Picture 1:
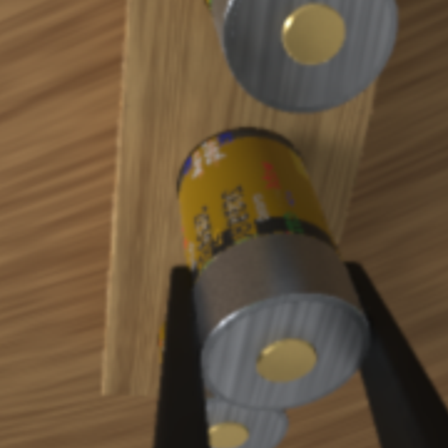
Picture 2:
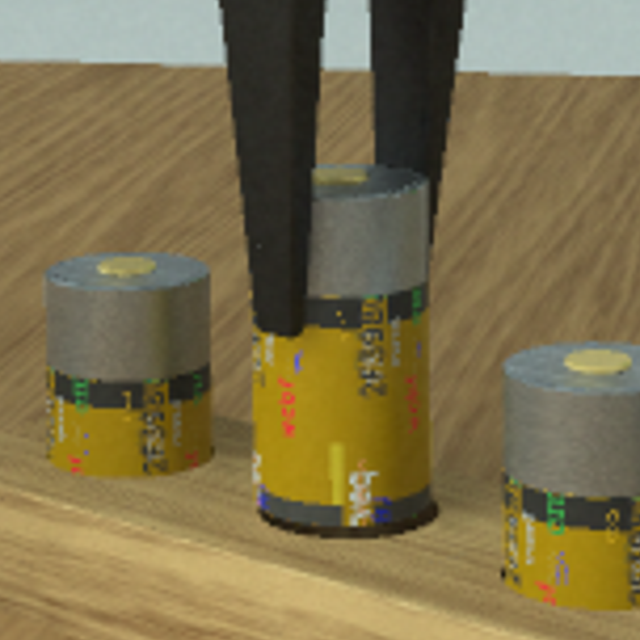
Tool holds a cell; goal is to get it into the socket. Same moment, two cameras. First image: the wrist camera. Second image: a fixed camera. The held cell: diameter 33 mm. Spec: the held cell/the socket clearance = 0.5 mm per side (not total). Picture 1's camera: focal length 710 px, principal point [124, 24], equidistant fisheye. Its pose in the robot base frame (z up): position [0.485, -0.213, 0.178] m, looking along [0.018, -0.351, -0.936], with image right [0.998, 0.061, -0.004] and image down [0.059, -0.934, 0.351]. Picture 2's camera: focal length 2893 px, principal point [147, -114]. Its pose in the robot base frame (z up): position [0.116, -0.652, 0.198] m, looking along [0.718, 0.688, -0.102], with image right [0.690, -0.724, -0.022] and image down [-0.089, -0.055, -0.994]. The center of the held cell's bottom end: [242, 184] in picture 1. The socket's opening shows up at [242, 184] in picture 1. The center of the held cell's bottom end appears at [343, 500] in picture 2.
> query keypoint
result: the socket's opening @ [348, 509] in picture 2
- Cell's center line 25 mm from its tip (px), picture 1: [257, 243]
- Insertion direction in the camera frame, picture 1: [0.00, -0.35, 0.94]
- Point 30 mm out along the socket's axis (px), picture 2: [346, 353]
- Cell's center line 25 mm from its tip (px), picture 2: [341, 369]
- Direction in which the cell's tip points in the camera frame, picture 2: [0.02, 0.99, 0.10]
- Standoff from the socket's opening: 0.002 m
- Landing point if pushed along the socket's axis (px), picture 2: [343, 509]
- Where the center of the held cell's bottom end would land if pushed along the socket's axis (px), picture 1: [241, 180]

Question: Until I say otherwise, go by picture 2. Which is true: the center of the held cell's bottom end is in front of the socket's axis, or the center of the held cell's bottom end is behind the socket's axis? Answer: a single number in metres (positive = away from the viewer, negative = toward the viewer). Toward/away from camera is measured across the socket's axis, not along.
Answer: 0.000

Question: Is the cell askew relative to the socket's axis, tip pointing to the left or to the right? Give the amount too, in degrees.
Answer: 0°
